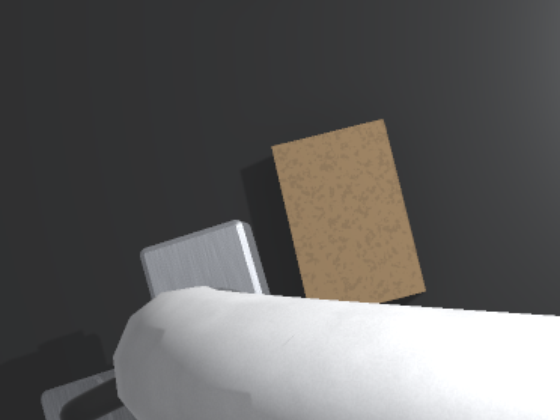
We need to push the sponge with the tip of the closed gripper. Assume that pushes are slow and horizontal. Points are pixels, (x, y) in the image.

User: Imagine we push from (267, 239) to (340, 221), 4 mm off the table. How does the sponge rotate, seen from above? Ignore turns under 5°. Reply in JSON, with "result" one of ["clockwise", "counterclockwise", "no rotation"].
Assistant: {"result": "no rotation"}
